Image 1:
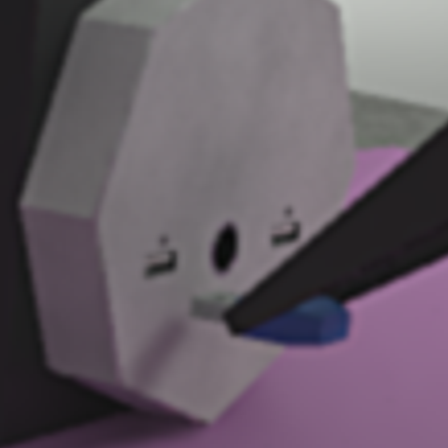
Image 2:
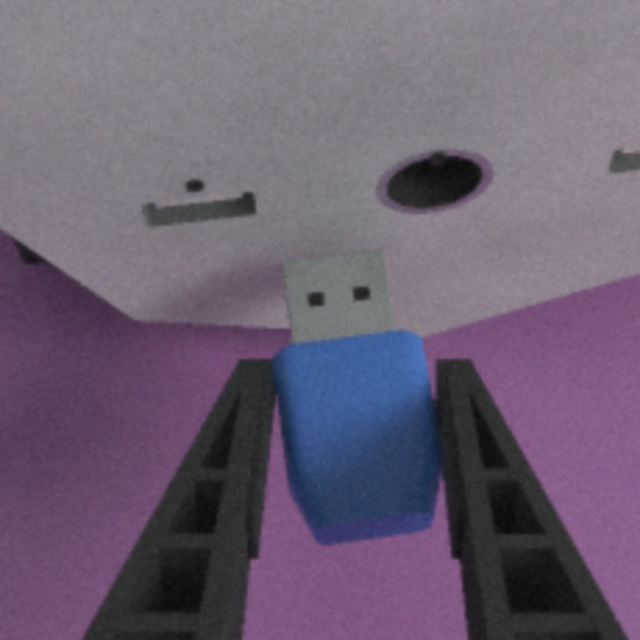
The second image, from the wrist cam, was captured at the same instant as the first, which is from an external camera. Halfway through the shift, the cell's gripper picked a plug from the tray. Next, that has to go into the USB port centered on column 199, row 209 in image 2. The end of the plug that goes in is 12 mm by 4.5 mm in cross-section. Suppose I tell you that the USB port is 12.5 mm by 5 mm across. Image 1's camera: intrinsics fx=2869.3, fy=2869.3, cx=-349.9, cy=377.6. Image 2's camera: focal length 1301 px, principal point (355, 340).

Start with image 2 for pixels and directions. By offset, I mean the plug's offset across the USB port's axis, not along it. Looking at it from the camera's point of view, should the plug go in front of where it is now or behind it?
front
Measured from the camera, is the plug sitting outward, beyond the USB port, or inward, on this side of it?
Outward
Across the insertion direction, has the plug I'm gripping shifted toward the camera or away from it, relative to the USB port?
It has shifted away from the camera.
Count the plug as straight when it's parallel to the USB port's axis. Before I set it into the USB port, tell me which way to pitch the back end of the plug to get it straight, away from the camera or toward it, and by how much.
Away from the camera by 2°
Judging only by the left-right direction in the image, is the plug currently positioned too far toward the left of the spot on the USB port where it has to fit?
No
